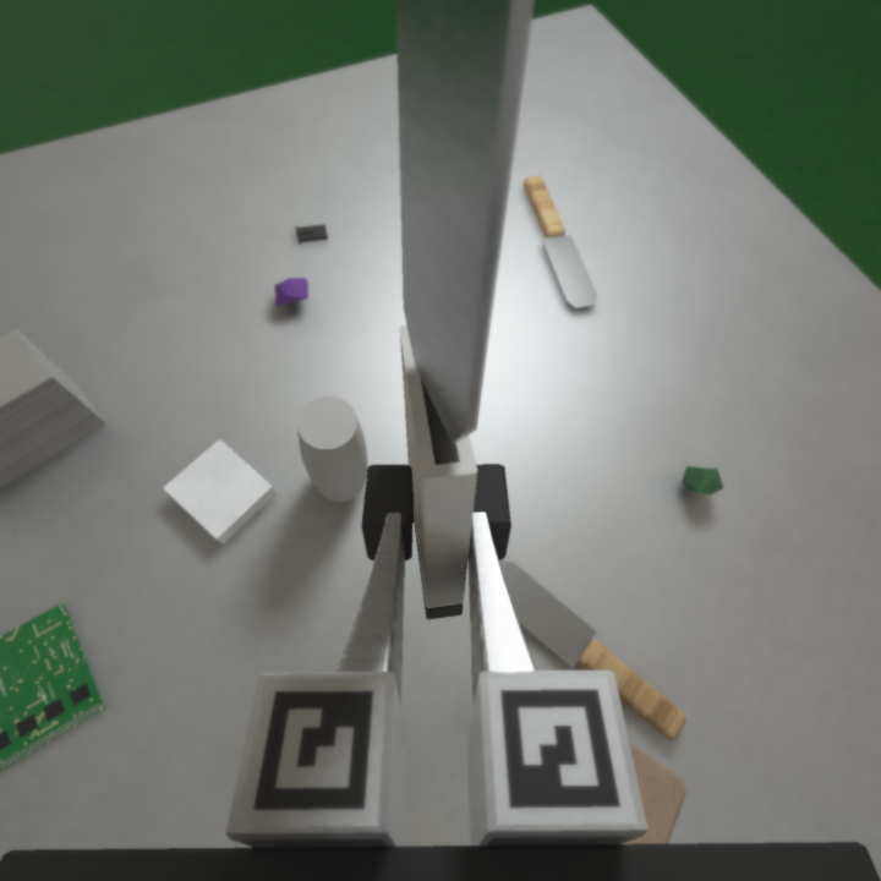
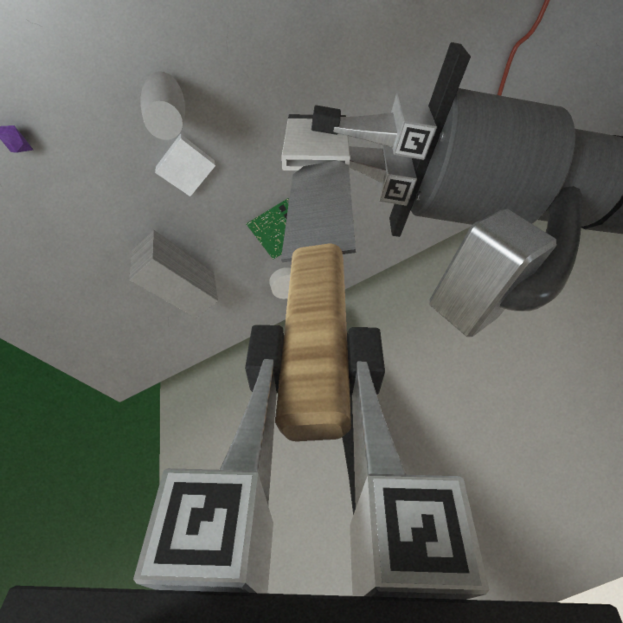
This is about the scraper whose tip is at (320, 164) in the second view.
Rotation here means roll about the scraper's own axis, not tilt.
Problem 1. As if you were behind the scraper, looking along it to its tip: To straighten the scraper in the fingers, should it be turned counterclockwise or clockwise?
clockwise
